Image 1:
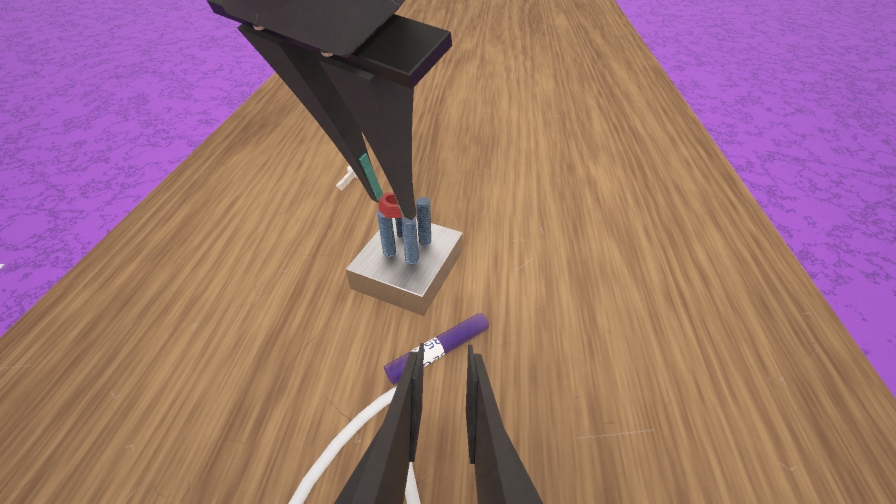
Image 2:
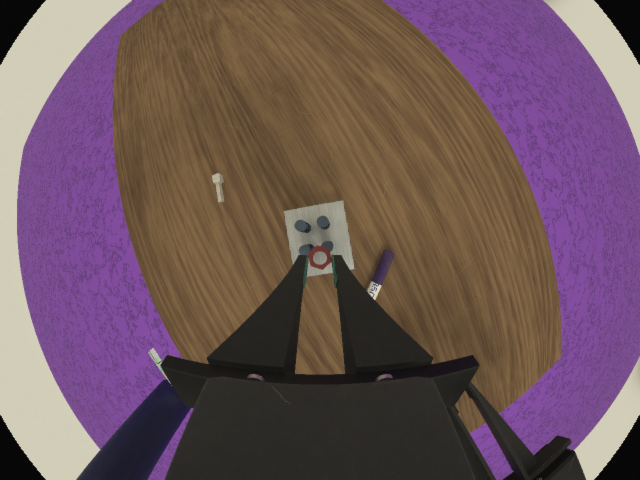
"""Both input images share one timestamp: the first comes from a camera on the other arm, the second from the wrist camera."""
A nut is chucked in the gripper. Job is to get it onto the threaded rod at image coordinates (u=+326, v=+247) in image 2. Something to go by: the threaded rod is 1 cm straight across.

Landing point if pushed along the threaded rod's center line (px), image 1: [394, 223]
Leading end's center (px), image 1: [393, 210]
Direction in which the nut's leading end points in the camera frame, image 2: [0.01, 0.15, 0.99]
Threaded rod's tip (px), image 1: [408, 219]

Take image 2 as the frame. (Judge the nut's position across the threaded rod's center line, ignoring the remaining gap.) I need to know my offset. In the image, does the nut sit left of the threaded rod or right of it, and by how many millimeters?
Left of it, 4.9 mm

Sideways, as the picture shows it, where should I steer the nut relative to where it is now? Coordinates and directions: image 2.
Further right
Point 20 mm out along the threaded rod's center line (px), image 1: [406, 194]

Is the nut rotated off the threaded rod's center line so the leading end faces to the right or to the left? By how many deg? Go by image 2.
4° left
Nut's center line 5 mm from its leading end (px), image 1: [393, 204]
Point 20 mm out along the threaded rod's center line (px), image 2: [325, 248]
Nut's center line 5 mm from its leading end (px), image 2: [319, 257]
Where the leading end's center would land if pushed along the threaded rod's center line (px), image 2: [320, 257]

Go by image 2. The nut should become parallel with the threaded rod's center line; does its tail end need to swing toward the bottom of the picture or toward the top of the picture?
Down

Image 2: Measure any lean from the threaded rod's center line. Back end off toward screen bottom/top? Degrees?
Toward screen top, 8°
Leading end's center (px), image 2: [319, 258]

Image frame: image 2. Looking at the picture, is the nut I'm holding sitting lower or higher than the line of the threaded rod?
lower
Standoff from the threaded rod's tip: 10.0 mm

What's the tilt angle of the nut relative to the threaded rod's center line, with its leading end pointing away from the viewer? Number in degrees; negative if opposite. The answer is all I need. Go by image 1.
-4
